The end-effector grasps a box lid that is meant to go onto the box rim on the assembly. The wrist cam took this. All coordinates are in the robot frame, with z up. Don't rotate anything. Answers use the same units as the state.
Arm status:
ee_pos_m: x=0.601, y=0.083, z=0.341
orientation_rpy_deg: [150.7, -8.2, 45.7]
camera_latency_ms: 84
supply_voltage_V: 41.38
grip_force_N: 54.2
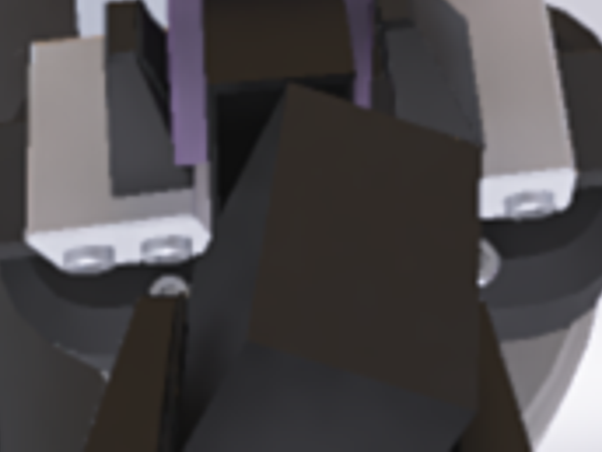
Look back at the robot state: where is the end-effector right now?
x=0.601, y=0.083, z=0.341
